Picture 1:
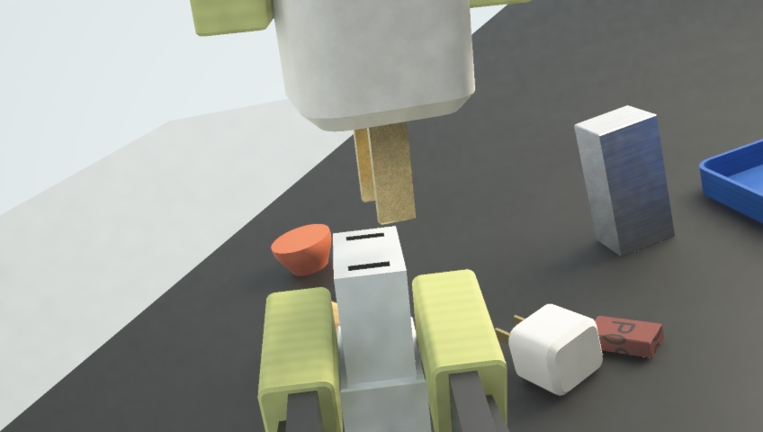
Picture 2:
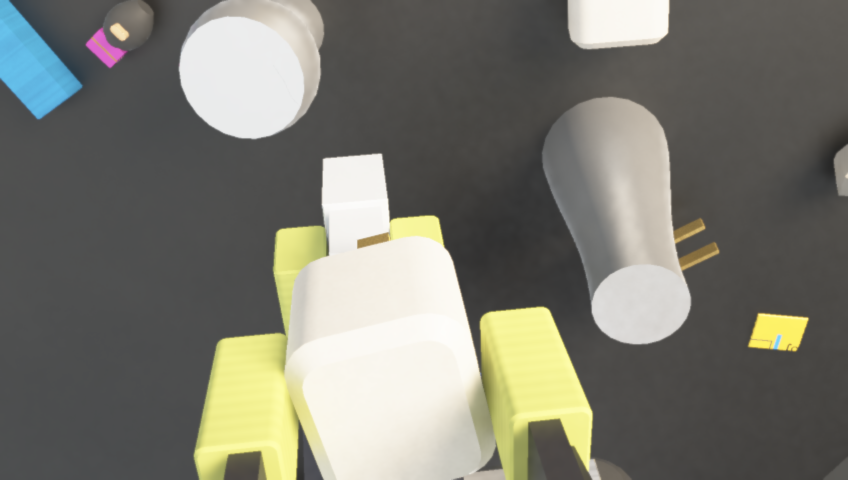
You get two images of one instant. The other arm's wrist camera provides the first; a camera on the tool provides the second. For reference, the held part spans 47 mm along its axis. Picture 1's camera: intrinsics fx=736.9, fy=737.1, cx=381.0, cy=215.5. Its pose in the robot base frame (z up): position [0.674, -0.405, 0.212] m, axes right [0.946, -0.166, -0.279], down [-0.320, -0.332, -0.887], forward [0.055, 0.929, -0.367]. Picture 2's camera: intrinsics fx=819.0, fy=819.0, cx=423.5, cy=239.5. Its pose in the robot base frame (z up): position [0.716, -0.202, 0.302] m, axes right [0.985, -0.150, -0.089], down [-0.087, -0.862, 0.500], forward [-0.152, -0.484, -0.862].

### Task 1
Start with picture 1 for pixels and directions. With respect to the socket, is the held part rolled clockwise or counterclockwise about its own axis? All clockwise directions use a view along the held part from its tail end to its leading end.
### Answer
Counterclockwise
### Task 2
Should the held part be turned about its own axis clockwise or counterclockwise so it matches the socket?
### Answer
Clockwise
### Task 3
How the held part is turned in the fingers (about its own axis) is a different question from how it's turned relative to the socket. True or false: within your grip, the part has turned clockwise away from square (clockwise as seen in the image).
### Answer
False
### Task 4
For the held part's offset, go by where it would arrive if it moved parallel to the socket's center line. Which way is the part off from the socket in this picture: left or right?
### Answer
right
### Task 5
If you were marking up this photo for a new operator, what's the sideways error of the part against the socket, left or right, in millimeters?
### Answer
Right, 4.3 mm
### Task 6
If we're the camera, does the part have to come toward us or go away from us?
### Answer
toward us
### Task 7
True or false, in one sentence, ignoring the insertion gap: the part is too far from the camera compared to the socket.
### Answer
True, it is too far from the camera.
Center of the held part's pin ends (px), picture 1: [387, 209]
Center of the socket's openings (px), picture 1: [367, 250]
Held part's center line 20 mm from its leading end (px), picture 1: [375, 98]
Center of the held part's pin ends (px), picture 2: [381, 265]
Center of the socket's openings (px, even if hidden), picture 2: [361, 291]
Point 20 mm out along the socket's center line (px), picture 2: [365, 348]
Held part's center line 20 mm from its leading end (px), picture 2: [386, 321]
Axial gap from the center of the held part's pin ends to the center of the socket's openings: 3.9 mm
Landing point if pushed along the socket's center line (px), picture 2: [380, 255]
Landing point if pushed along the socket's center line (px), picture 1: [389, 230]
